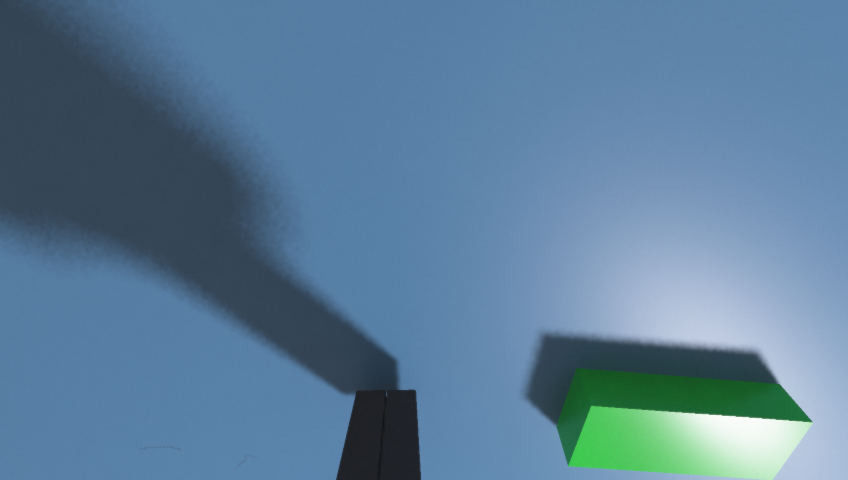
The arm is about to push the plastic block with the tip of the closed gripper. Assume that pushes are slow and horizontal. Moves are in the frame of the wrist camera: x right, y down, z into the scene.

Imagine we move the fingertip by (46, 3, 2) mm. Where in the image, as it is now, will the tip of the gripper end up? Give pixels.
(583, 416)

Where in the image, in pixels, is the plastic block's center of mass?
(675, 424)

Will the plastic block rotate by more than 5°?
No.

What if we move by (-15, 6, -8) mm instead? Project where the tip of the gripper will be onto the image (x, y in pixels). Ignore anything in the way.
(314, 446)

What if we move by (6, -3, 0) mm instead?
(411, 393)
